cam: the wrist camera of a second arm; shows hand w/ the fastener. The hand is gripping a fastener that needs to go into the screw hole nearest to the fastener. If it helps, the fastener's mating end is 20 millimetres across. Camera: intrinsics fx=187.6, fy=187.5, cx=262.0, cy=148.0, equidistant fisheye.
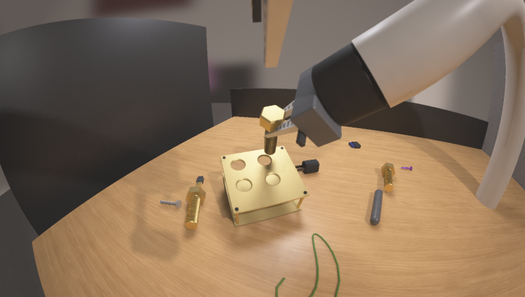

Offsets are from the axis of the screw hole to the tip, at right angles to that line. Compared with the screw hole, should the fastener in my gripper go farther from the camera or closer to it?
It should go closer to the camera.

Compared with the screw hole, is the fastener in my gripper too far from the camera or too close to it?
It's too far from the camera.

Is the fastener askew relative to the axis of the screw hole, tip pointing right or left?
Right

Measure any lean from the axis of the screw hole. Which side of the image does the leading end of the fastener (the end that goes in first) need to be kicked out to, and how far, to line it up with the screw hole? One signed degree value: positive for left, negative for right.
2°

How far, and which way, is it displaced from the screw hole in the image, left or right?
6.0 mm right

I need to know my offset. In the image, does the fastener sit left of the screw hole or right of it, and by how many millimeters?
Right of it, 6.0 mm

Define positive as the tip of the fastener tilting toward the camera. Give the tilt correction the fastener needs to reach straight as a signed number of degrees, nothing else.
10
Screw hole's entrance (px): (264, 159)
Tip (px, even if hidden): (269, 150)
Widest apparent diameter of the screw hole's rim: 13 px
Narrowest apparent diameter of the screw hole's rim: 9 px
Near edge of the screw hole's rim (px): (263, 164)
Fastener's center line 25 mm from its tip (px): (270, 141)
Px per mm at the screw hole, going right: 0.6
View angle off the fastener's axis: 35 degrees
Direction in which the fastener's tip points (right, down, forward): [-0.02, 0.58, 0.81]
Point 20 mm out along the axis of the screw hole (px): (265, 151)
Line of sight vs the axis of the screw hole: 42 degrees
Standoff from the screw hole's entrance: 11.2 mm
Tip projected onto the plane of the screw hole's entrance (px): (269, 155)
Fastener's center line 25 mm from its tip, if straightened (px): (271, 139)
